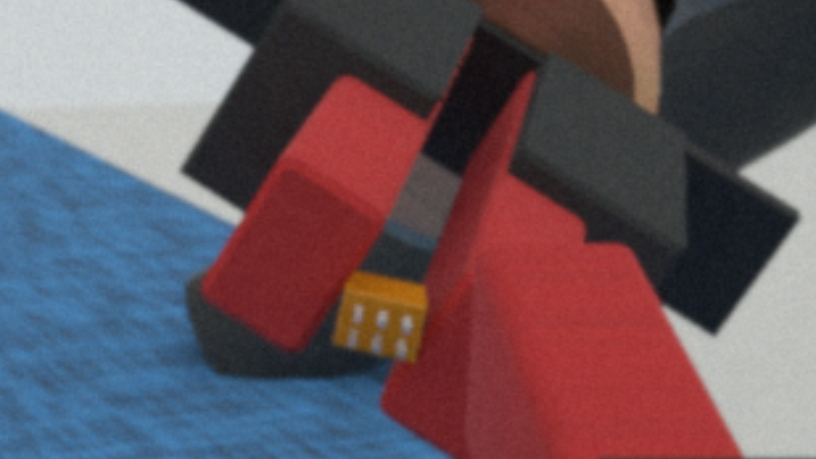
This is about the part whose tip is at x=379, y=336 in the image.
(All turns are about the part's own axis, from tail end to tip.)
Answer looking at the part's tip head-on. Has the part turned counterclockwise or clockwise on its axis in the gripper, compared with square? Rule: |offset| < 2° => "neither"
counterclockwise
